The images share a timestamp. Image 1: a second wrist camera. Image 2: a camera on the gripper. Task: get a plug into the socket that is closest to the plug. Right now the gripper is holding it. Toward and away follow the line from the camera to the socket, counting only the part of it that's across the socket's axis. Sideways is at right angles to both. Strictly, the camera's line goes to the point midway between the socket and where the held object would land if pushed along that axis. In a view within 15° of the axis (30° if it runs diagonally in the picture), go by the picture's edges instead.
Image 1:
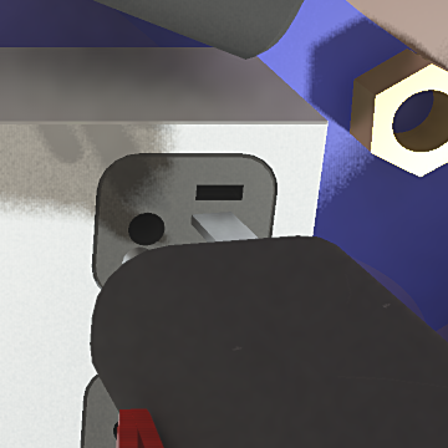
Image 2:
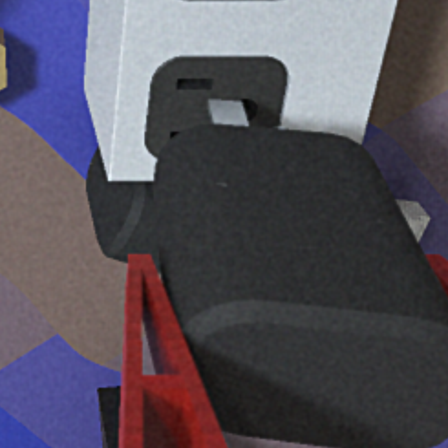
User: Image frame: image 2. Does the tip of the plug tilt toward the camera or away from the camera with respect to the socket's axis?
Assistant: away
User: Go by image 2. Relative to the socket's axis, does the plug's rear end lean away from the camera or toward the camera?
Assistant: toward
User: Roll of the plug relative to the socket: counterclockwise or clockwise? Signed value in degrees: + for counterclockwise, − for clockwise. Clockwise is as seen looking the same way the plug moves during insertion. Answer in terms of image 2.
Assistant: 0
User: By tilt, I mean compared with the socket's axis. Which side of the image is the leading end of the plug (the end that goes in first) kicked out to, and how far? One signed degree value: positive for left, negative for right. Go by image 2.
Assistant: -7°
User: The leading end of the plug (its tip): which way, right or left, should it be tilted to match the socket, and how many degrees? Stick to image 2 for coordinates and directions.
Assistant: Left, 7°
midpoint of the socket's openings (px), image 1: (183, 229)
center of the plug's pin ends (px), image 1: (173, 256)
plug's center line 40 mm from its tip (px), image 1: (309, 422)
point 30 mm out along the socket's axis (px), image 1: (240, 330)
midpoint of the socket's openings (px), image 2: (215, 110)
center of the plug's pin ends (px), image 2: (246, 132)
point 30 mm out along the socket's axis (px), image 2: (264, 202)
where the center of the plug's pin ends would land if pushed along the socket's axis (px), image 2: (233, 109)
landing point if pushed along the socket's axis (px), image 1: (160, 231)
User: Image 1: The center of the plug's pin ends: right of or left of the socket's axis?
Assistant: left
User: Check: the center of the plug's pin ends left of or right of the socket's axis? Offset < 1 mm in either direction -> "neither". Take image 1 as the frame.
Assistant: left
